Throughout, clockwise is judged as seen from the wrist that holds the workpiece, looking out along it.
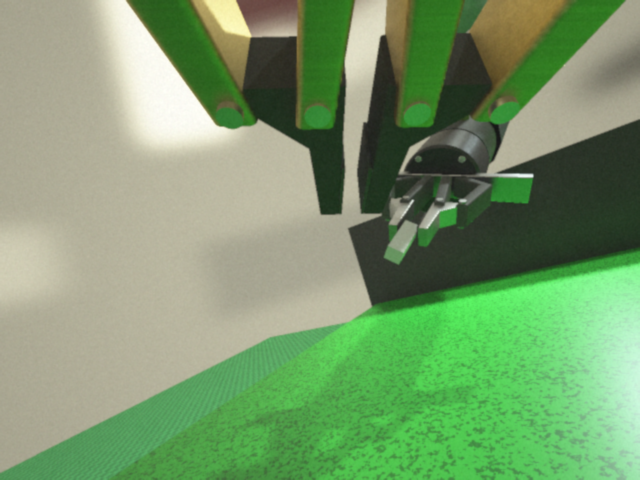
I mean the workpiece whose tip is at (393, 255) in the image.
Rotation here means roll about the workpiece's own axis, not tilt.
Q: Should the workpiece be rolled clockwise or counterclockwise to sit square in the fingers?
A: Clockwise
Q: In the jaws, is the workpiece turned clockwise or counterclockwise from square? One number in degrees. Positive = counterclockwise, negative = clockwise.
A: 19.5
